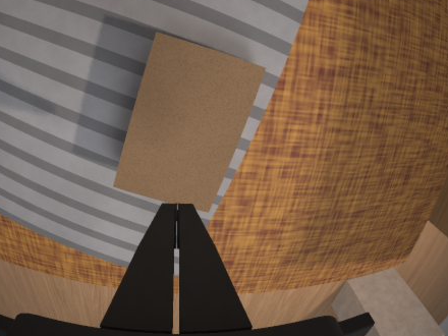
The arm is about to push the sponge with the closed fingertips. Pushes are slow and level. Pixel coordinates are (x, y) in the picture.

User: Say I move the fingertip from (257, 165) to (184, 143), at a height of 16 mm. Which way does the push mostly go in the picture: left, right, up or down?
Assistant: left

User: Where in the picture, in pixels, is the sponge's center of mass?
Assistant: (184, 125)

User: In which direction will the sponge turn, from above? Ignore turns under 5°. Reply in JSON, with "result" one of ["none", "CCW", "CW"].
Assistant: {"result": "CW"}
